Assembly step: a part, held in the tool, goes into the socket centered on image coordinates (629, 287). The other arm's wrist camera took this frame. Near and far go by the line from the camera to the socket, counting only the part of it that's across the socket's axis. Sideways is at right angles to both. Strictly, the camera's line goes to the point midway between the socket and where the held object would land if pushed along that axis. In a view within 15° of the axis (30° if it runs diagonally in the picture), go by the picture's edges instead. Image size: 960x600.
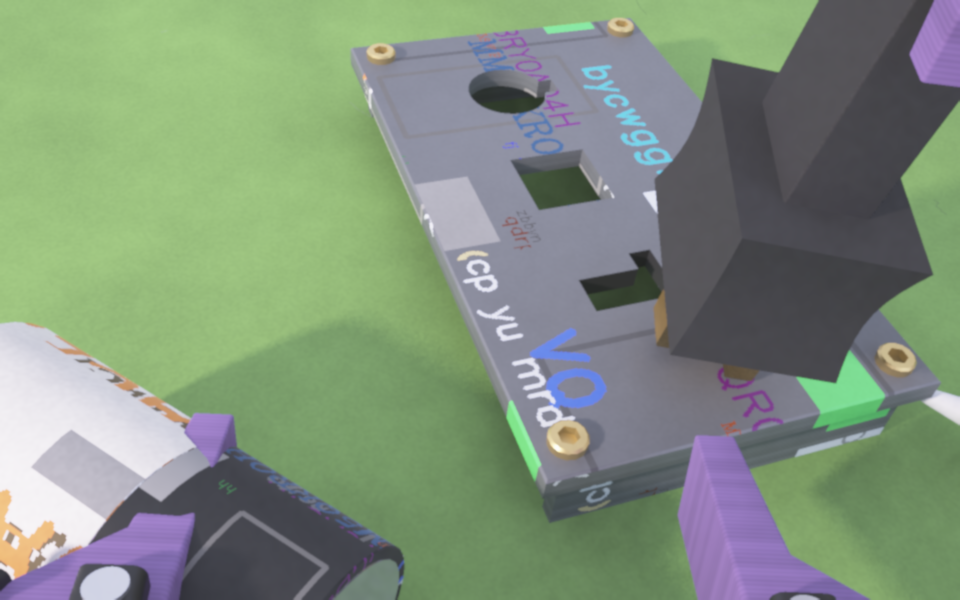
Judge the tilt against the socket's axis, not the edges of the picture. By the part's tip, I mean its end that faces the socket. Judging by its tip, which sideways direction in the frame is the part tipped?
Left

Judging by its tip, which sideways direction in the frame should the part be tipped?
Right

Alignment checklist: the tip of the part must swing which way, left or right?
right

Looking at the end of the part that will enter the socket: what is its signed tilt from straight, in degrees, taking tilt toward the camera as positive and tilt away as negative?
-2°

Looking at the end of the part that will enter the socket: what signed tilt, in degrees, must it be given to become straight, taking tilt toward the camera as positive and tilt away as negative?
2°

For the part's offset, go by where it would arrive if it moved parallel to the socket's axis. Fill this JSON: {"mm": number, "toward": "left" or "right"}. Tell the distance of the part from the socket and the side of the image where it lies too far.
{"mm": 13, "toward": "right"}

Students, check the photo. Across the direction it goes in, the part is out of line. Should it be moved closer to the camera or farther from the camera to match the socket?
Farther

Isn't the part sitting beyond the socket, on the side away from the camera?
No

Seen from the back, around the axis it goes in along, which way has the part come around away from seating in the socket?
Clockwise

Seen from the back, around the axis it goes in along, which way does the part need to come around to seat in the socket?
Counterclockwise

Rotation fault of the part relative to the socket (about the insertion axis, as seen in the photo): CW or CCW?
CW
